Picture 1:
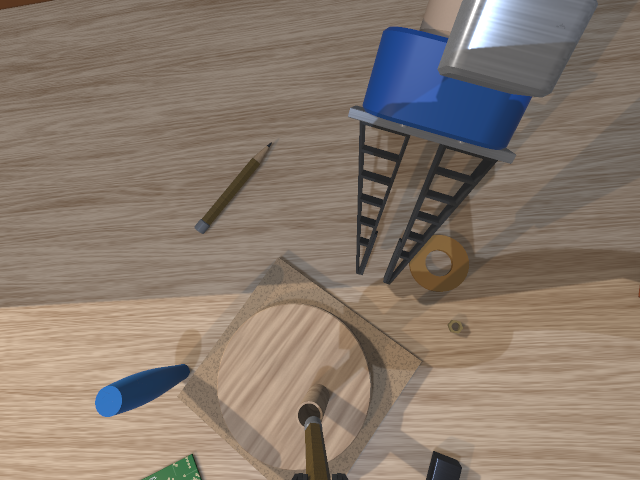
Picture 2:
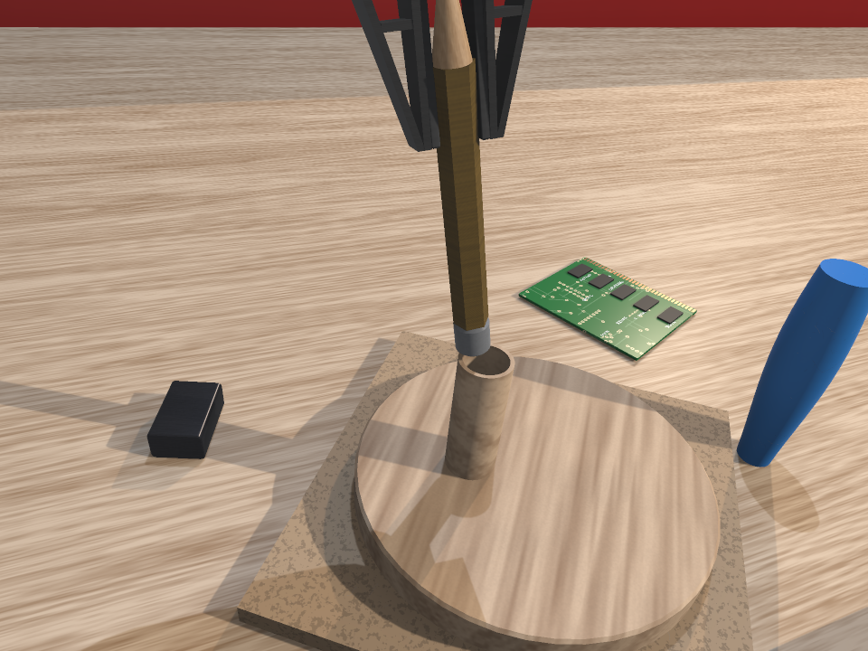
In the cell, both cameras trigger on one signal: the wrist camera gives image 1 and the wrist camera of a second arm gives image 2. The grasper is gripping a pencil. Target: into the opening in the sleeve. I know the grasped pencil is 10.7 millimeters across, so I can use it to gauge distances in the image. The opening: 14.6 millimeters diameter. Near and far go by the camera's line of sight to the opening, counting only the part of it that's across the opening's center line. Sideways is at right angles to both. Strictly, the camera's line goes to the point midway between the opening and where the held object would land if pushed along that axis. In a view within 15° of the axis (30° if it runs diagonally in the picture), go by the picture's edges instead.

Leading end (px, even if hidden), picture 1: (313,424)
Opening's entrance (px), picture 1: (309,415)
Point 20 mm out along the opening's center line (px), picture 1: (303,427)
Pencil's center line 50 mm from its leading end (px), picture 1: (317,464)
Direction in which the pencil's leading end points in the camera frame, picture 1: [-0.06, 0.18, 0.98]
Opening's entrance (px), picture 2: (486,359)
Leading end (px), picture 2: (473,346)
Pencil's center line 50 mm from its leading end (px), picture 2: (462,199)
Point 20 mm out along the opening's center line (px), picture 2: (495,304)
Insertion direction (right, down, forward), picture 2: [-0.08, 0.81, 0.58]
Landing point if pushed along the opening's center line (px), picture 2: (472,351)
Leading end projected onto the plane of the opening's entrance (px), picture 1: (313,423)
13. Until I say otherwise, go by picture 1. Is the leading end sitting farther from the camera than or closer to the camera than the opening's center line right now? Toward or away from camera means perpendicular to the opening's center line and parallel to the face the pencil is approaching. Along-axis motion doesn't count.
Farther
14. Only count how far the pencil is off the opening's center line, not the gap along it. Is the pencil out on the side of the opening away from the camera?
Yes
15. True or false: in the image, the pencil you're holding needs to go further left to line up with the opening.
True
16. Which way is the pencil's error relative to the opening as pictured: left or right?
Right
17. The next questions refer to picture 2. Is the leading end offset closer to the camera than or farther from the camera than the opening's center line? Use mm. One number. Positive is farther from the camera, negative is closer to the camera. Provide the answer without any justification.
3
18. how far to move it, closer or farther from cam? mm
closer, 3 mm
